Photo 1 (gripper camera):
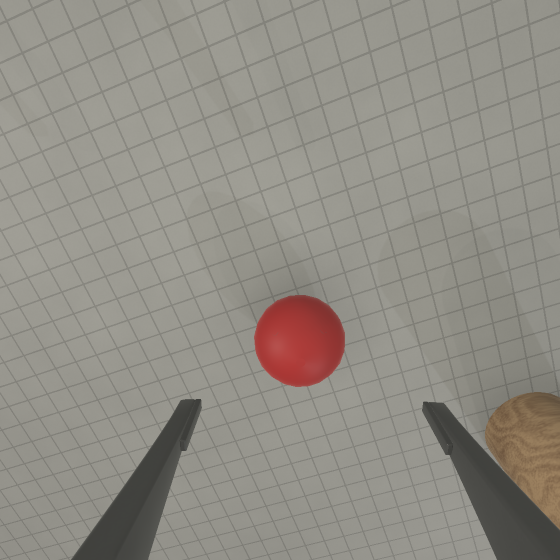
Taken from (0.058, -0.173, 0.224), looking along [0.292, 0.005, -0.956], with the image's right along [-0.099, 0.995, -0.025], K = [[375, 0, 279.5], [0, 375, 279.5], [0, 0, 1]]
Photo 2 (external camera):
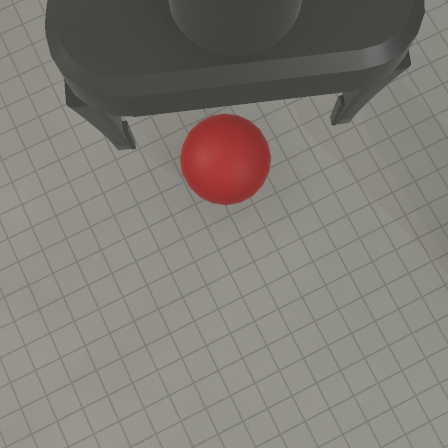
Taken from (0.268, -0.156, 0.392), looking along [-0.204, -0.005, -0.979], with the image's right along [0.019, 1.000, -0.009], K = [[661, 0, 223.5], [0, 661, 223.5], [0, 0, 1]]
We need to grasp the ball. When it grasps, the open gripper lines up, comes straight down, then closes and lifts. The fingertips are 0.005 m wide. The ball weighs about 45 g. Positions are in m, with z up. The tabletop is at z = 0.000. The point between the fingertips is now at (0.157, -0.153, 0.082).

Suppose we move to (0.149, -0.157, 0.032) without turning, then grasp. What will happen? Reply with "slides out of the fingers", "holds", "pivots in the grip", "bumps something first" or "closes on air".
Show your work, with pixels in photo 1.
Open fingertips: (213, 336) and (386, 337)
Their height above the table: 0.032 m
Way in: clear.
The fingers overlap it by 0.020 m from their tips.
Width at the pads: 0.049 m
Once gripped, the pads press on it about 15° from head-on.
Weight: about 45 g
Center of mass: (299, 339), 0.005 m horizontally from the middle of where it's gripped
The pads can hold that.
Answer: holds

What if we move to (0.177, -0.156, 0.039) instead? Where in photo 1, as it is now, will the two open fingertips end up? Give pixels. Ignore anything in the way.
(211, 387) and (383, 389)

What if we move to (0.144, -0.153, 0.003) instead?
(230, 310) and (384, 311)

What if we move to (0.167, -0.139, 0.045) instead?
(241, 380) and (420, 382)

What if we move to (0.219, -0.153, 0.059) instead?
(206, 474) and (383, 477)

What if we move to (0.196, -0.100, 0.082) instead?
(309, 483) and (516, 487)

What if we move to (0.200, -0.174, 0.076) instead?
(157, 465) and (356, 469)

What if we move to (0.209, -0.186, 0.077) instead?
(132, 480) and (328, 483)
